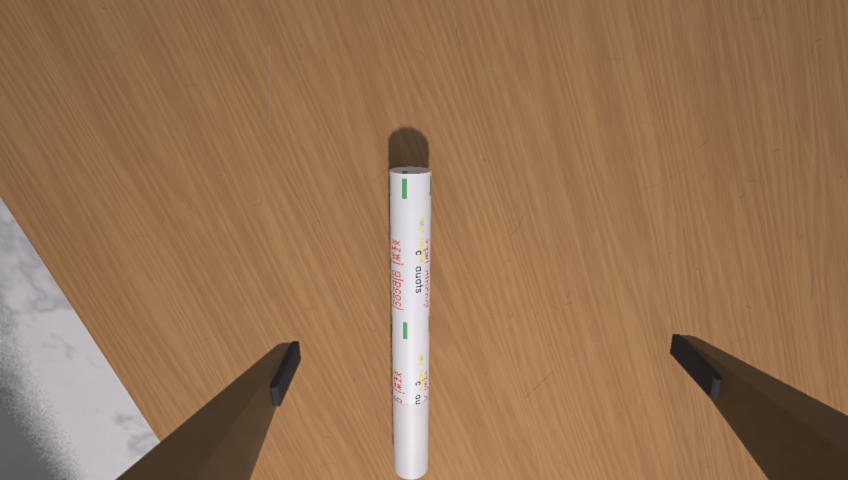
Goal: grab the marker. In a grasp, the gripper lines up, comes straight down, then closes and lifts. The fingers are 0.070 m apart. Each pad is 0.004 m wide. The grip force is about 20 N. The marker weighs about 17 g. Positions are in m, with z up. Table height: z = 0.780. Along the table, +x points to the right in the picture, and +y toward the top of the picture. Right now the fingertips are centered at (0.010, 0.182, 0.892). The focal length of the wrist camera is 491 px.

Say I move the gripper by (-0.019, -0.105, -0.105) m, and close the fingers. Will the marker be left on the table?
No

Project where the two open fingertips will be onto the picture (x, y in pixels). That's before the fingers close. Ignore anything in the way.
(333, 430) and (485, 428)

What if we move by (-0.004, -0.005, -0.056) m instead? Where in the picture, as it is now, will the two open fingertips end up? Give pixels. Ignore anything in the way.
(332, 268) and (565, 263)

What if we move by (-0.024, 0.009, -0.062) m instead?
(270, 218) and (500, 213)

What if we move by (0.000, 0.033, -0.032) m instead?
(322, 150) and (627, 143)

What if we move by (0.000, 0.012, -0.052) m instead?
(341, 217) and (589, 212)
